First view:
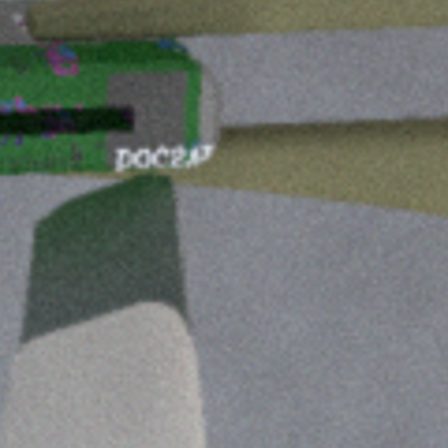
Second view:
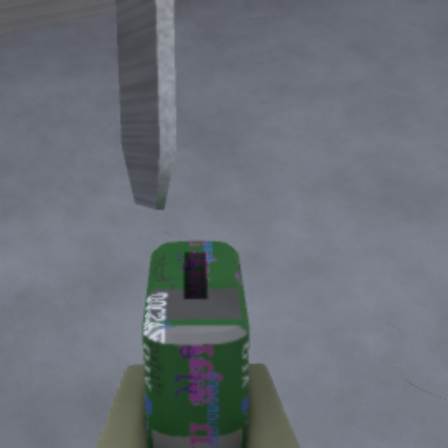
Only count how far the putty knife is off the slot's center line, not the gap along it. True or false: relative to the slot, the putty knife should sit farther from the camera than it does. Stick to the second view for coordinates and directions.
True
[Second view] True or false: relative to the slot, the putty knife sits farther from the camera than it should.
False
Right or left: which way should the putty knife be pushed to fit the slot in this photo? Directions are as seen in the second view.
It should be pushed to the right.
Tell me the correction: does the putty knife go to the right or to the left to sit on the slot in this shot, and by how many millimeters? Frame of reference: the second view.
To the right, 6.5 millimeters
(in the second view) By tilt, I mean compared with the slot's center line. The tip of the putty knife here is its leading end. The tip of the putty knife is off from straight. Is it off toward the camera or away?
toward
